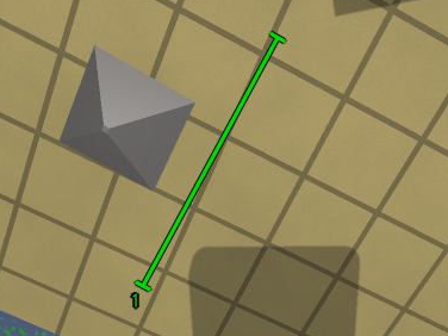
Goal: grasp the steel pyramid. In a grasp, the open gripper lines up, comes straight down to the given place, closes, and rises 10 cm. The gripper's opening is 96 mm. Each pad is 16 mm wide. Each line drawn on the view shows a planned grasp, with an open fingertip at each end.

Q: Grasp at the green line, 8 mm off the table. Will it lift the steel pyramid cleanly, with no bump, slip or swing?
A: No.
